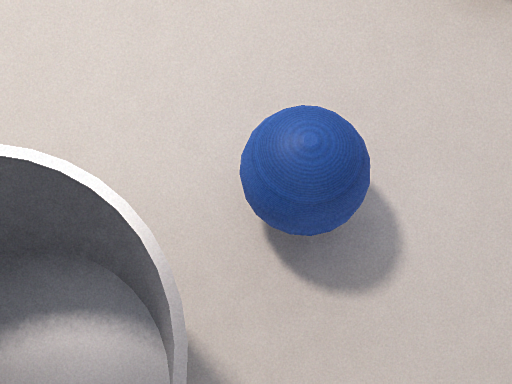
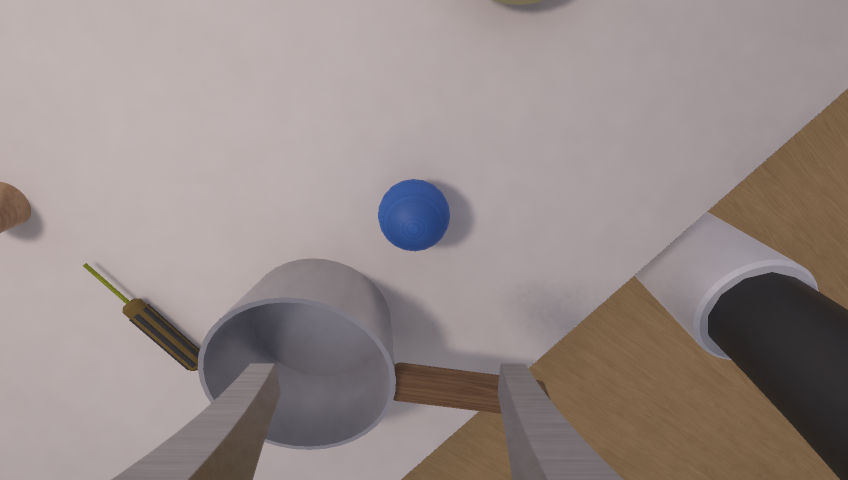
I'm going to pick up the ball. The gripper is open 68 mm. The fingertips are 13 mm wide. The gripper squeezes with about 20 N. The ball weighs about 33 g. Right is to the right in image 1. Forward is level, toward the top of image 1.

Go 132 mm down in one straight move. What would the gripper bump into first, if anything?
Nothing
